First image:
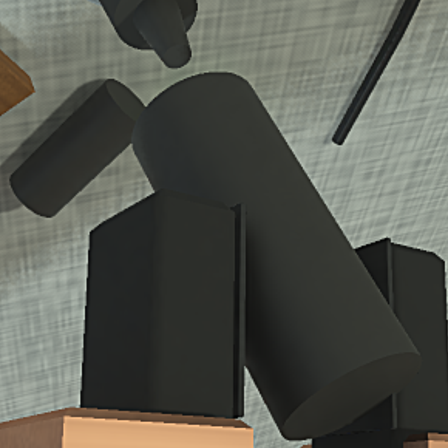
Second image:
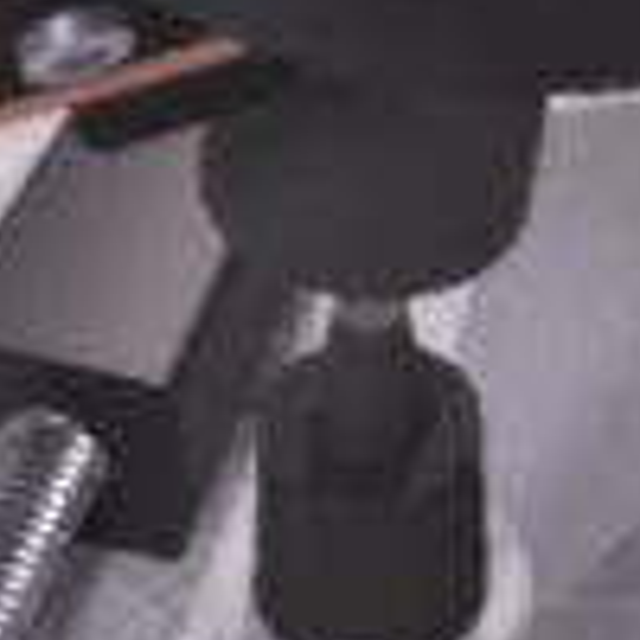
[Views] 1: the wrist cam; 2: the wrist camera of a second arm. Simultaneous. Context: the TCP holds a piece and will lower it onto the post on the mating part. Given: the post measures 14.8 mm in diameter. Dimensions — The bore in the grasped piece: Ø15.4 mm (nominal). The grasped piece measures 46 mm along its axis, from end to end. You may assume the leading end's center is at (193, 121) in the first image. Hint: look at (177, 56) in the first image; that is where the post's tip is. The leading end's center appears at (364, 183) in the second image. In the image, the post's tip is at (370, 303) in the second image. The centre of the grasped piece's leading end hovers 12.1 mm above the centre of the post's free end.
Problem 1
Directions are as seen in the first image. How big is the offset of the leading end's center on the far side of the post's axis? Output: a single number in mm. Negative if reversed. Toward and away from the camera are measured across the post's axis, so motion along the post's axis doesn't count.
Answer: 0.6

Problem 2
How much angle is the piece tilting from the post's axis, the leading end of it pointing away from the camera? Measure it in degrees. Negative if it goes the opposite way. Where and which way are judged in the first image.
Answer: -6

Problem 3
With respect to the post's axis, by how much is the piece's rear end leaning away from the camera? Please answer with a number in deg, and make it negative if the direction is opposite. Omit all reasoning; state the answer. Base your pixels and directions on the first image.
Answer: 6

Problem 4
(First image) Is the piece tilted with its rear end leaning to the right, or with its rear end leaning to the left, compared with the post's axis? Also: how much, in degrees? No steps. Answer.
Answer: Right, 3°

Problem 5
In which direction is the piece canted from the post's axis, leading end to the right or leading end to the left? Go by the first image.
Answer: Left
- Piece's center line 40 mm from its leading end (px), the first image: (327, 354)
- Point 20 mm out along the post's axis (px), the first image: (225, 151)
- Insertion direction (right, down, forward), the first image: [-0.38, -0.77, 0.51]
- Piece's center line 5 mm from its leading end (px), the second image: (374, 119)
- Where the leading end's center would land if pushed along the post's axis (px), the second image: (365, 330)
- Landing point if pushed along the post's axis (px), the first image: (166, 65)
